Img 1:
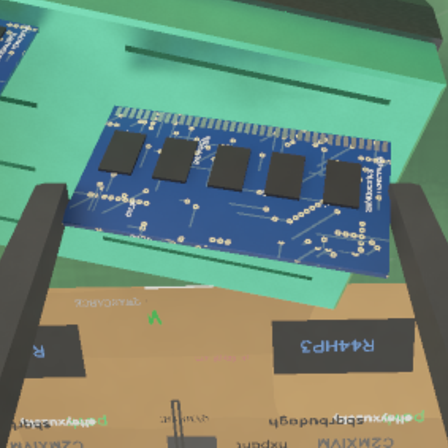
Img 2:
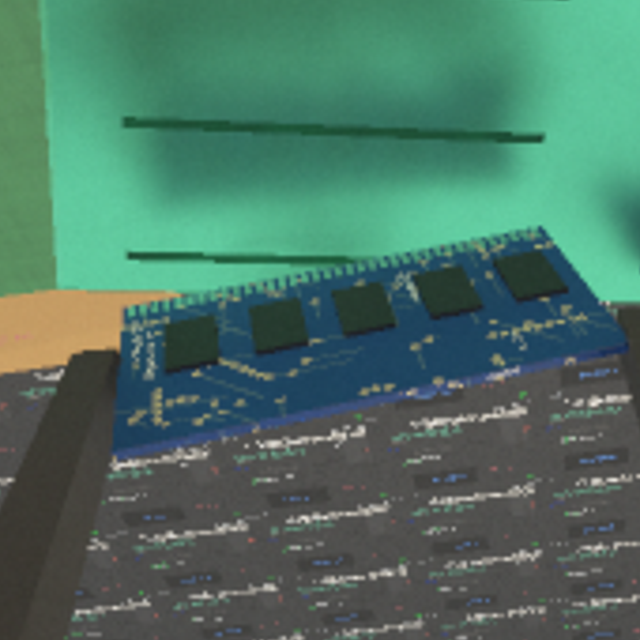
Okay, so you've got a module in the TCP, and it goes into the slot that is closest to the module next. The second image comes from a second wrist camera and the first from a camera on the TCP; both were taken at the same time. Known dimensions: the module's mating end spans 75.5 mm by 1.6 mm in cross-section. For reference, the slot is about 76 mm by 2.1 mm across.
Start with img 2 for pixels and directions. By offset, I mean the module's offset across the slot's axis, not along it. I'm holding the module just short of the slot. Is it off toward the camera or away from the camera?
It's off toward the camera.
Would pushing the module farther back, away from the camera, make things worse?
No
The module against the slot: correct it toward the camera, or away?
away
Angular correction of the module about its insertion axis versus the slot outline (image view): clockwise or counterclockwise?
clockwise
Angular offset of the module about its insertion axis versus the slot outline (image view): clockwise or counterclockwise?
counterclockwise
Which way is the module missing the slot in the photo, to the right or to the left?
It's missing it to the right.
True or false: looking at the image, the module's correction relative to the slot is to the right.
False
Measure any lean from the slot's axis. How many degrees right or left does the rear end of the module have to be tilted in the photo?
6.0° left.
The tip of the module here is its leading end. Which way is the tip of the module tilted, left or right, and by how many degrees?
Left, 6.0 degrees
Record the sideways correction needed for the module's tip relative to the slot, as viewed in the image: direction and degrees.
Right, 6.0°
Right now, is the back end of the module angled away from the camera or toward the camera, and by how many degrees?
Toward the camera, 5.3 degrees
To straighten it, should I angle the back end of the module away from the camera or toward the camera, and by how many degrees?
Away from the camera, 5.3 degrees
